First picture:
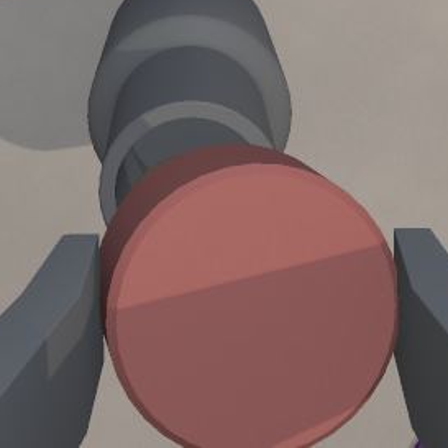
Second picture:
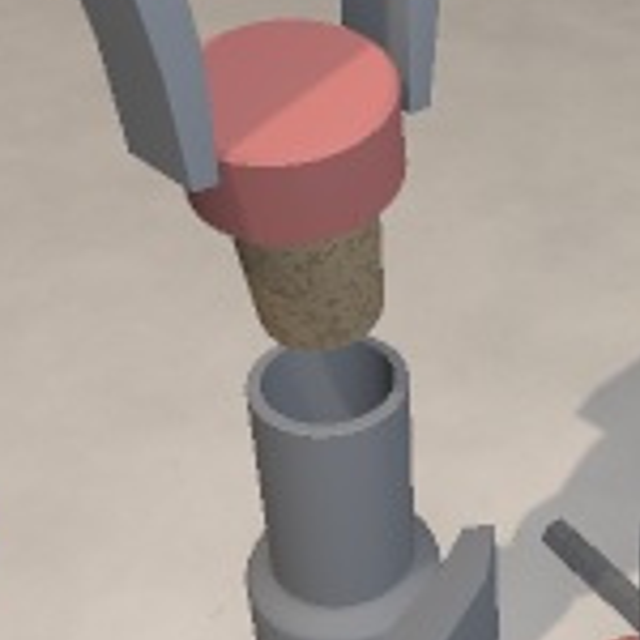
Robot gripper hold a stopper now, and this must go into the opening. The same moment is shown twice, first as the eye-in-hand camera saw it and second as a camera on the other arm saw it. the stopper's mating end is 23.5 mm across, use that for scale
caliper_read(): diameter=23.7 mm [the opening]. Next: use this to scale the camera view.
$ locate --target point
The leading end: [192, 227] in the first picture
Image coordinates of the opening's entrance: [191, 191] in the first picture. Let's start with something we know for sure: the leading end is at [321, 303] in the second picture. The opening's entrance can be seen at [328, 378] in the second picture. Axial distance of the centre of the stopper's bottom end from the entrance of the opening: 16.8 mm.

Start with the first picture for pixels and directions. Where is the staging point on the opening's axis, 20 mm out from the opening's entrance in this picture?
[192, 234]

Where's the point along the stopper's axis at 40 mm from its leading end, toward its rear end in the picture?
[247, 301]

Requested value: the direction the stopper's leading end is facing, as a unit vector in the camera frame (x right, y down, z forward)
[-0.19, -0.04, 0.98]

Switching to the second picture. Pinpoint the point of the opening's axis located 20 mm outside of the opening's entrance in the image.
[320, 288]

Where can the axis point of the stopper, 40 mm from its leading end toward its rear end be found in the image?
[286, 116]

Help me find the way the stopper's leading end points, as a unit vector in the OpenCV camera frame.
[-0.03, 0.66, 0.75]

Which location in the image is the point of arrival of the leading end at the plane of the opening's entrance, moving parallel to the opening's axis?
[328, 378]

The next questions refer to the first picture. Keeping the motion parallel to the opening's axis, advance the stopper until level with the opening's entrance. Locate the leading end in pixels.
[191, 192]

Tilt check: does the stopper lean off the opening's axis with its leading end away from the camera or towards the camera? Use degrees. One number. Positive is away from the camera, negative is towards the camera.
+6
